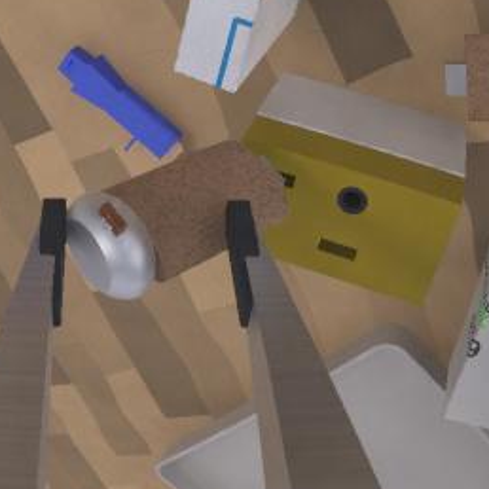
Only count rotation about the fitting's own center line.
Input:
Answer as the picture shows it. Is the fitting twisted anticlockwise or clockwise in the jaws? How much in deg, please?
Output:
19° clockwise
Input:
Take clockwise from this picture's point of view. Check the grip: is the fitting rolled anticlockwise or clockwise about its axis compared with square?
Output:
clockwise
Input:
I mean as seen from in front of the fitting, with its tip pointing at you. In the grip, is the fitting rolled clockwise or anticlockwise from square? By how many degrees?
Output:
19° anticlockwise
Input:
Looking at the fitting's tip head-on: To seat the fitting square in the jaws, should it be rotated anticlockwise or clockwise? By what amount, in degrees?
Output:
19° clockwise
